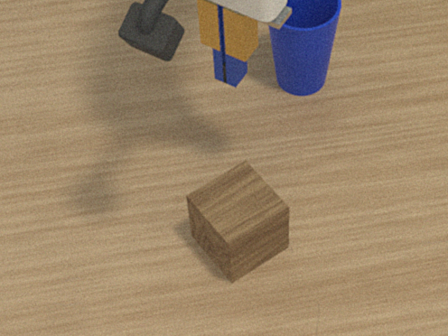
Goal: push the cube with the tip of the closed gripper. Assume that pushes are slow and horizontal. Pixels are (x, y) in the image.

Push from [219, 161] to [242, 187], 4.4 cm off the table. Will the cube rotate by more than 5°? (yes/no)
yes
